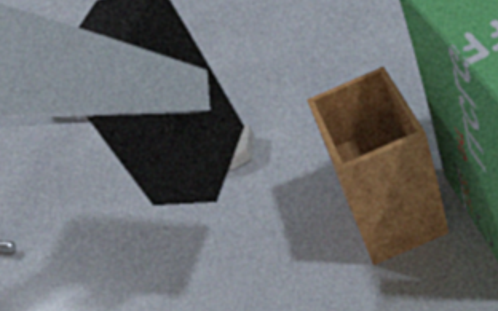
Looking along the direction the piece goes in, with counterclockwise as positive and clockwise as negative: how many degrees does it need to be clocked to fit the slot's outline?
27°

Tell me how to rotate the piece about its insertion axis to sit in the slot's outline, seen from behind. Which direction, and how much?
Counterclockwise, 27 degrees

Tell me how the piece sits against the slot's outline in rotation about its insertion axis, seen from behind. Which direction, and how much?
Clockwise, 27 degrees

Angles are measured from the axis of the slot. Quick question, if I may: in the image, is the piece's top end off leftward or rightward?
It is off 3° leftward.

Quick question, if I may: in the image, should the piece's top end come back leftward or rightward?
It should come back 3° rightward.

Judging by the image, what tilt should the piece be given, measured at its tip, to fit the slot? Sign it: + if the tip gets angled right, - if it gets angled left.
-3°

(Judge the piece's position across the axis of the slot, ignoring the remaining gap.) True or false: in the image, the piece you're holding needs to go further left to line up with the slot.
False

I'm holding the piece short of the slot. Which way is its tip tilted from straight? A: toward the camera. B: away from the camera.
A

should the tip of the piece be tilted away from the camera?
yes

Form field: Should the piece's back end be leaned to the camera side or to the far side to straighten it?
The back end should be leaned 2° to the camera side.
